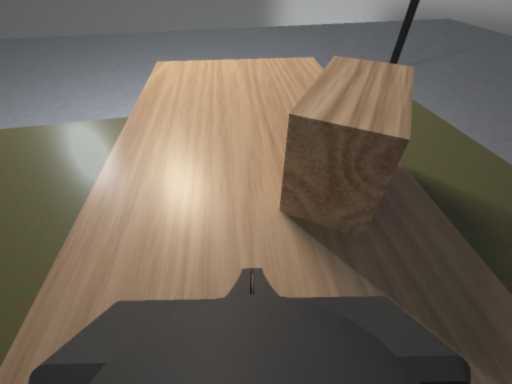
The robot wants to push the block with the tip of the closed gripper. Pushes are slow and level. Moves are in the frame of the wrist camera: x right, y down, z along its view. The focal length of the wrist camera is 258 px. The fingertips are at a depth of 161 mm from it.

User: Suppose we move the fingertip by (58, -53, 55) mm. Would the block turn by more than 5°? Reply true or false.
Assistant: false
